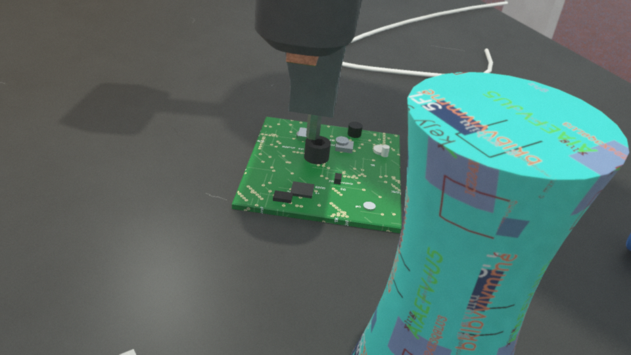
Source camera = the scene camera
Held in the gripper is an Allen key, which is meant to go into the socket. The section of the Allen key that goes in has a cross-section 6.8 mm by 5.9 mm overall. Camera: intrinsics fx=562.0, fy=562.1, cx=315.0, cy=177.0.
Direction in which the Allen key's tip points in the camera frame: [-0.09, 0.82, 0.57]
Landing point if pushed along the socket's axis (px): [312, 141]
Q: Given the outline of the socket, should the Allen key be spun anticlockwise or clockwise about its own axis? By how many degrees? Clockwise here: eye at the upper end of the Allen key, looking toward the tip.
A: Unclear from this view: probably between 23.0 degrees clockwise and 10.0 degrees anticlockwise. A closer look or another angle would help.
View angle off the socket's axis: 59.1 degrees
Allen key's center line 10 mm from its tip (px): [314, 119]
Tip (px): [312, 137]
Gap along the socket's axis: 2.2 mm
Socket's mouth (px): [318, 142]
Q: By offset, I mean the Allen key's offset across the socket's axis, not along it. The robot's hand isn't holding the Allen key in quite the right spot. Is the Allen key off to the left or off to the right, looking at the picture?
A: It's off to the left.
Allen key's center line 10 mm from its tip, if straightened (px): [314, 119]
